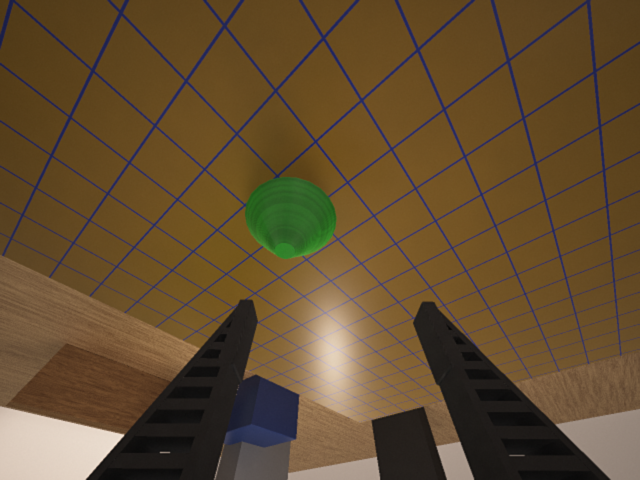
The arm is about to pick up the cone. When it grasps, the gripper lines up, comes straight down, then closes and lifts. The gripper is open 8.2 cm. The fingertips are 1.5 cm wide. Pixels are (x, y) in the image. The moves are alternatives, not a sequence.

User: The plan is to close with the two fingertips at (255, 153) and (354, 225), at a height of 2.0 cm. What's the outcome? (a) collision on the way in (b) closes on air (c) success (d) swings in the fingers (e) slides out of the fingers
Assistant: b

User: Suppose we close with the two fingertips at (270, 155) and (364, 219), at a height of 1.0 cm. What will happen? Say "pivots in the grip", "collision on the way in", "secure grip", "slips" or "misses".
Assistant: misses
